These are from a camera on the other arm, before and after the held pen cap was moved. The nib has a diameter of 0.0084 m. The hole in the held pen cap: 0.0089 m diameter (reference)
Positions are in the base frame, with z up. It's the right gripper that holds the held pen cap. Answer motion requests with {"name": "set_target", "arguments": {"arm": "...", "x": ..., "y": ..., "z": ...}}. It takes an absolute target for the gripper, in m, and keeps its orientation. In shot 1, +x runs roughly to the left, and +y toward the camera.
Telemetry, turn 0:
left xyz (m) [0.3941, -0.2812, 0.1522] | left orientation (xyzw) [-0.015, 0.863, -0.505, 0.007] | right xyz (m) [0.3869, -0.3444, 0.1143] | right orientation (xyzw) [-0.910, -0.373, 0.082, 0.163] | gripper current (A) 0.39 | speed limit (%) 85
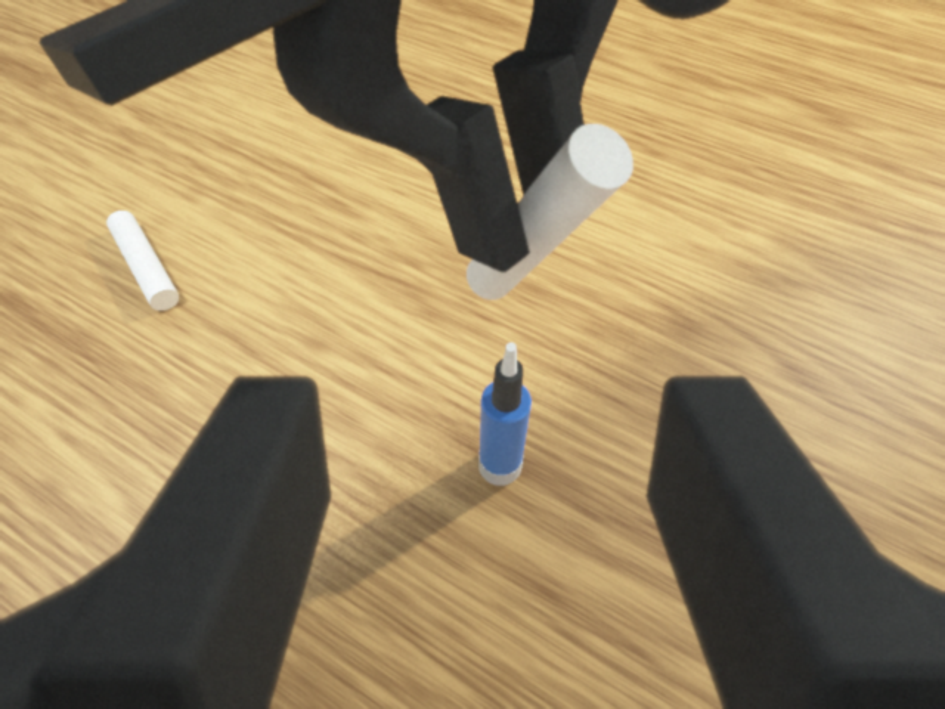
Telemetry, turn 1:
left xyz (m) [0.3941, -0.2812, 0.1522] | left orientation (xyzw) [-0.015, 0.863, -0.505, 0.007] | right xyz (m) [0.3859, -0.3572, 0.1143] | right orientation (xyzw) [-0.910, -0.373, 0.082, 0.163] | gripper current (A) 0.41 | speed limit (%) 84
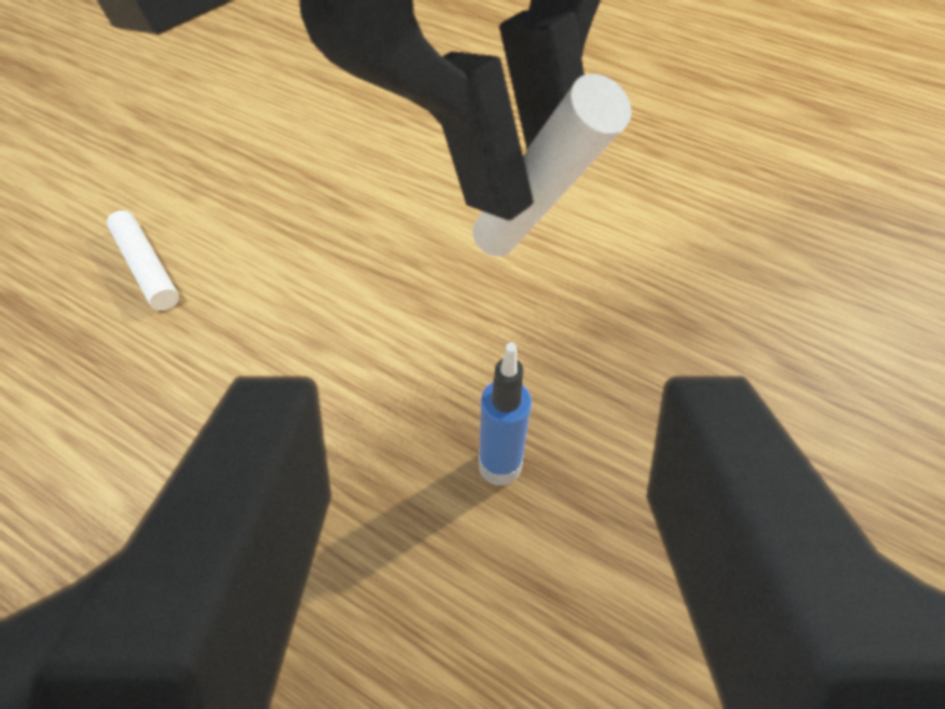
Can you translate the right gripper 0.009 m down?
{"name": "set_target", "arguments": {"arm": "right", "x": 0.3859, "y": -0.3572, "z": 0.1053}}
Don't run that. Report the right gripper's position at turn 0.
[0.3869, -0.3444, 0.1143]
